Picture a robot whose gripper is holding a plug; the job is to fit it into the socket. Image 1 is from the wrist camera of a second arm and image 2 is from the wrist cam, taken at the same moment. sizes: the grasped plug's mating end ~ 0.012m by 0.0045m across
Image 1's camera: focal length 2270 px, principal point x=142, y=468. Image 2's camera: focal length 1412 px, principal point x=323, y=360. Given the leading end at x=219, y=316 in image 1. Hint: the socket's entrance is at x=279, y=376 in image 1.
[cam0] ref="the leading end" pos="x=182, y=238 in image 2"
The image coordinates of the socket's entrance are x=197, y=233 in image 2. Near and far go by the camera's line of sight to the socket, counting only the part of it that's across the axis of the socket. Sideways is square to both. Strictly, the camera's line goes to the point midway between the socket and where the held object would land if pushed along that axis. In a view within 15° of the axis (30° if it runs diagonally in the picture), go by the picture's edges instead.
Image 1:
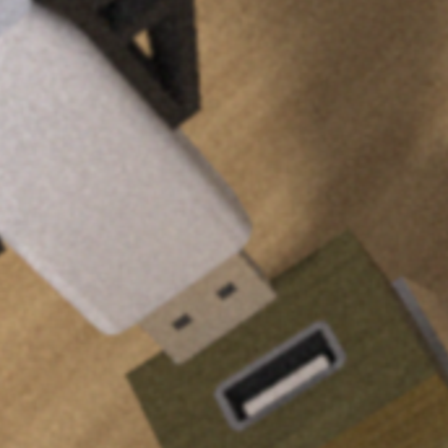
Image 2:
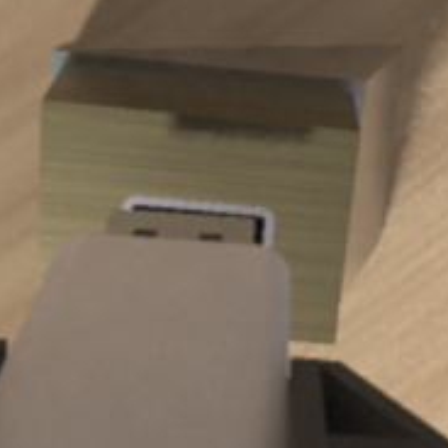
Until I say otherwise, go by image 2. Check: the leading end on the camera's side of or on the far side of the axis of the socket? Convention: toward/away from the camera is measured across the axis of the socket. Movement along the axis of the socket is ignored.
Camera's side
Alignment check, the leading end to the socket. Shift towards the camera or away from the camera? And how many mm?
Away, 3.0 mm
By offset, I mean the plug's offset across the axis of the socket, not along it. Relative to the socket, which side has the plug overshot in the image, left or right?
Left
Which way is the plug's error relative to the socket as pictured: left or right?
Left
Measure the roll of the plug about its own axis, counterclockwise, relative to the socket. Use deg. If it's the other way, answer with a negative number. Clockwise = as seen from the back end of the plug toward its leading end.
2
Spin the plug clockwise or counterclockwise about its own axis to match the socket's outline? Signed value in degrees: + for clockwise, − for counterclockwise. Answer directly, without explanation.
2
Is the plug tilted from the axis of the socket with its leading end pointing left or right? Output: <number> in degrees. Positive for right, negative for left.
1
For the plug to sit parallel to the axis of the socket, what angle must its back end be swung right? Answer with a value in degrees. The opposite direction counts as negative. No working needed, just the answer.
1
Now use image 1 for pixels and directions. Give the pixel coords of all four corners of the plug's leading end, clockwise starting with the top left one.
x=162, y=334, x=260, y=266, x=278, y=297, x=179, y=366
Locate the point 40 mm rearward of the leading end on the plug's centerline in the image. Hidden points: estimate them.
x=23, y=109
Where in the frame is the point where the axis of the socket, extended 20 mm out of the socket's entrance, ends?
x=198, y=287
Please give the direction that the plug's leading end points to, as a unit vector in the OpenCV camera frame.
[0.45, 0.39, 0.81]
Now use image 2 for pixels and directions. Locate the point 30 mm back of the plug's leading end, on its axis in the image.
x=149, y=392
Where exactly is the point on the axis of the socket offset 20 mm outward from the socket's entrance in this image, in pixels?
x=184, y=319
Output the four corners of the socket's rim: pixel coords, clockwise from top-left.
x=131, y=203, x=266, y=215, x=261, y=263, x=129, y=252
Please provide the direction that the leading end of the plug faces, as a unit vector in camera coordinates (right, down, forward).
[-0.02, -0.41, 0.91]
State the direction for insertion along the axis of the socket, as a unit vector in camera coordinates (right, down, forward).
[-0.03, -0.42, 0.91]
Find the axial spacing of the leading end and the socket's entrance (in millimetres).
10.0 mm
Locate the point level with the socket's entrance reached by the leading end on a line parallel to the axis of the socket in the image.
x=188, y=200
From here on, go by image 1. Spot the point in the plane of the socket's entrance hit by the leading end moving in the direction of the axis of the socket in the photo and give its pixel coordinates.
x=259, y=359
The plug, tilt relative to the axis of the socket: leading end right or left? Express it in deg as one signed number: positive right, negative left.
1
